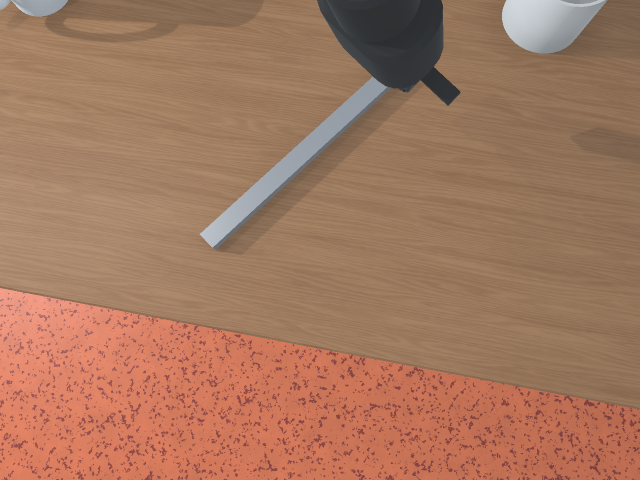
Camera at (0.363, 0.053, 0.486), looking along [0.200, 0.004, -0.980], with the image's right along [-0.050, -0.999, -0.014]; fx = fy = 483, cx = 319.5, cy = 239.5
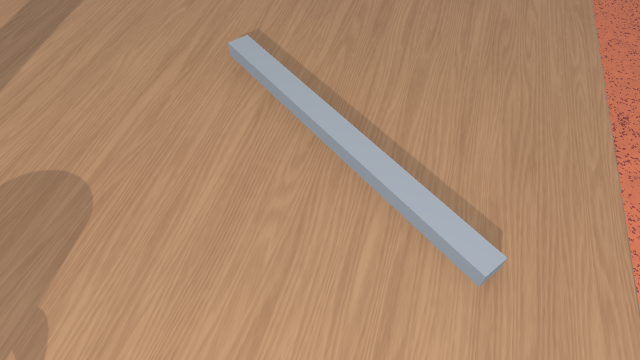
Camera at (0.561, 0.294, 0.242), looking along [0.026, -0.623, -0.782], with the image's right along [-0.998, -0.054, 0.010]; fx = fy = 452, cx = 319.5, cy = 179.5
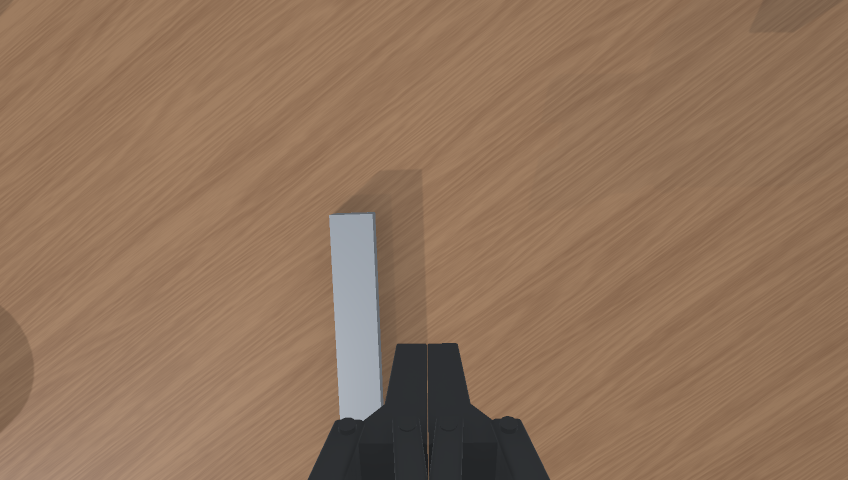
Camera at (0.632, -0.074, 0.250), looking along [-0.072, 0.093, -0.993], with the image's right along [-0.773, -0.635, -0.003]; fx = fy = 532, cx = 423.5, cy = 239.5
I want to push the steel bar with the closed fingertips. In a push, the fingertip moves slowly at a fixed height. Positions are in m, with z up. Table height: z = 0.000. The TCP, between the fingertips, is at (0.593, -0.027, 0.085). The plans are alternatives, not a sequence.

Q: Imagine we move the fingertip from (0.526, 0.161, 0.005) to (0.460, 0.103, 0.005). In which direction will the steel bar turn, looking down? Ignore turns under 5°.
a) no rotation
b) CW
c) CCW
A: c

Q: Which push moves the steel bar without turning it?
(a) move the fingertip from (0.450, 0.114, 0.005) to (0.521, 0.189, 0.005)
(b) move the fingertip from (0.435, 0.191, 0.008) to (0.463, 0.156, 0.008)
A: (b)

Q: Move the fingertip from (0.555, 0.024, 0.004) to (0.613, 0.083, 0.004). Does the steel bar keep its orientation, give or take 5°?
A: No

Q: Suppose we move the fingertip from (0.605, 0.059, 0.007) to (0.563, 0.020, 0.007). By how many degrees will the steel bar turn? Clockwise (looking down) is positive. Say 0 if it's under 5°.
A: 18

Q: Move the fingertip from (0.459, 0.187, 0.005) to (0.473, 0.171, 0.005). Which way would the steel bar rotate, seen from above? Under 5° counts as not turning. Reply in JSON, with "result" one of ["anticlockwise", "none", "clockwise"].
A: {"result": "none"}

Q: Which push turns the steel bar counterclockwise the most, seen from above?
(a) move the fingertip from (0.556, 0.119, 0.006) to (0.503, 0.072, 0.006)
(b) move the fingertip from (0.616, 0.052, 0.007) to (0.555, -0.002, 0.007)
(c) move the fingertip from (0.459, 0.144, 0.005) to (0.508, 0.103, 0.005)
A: (a)
